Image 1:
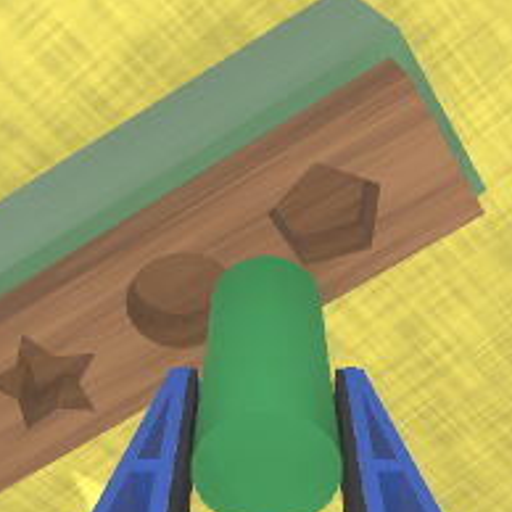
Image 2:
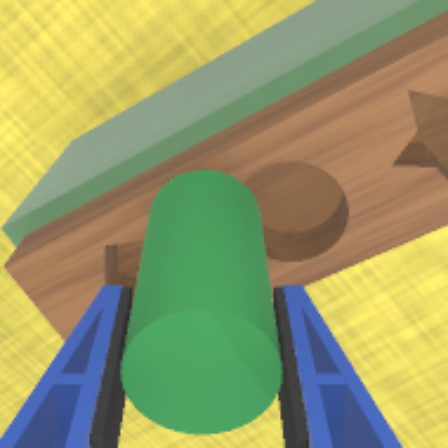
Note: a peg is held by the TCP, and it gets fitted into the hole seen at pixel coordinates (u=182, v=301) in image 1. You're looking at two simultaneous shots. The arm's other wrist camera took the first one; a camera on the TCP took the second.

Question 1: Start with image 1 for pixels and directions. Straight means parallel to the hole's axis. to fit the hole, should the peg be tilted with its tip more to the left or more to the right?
left

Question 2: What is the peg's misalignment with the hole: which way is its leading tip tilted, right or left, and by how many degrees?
Right, 6.0 degrees

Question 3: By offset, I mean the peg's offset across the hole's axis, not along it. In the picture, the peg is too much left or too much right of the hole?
Too much right
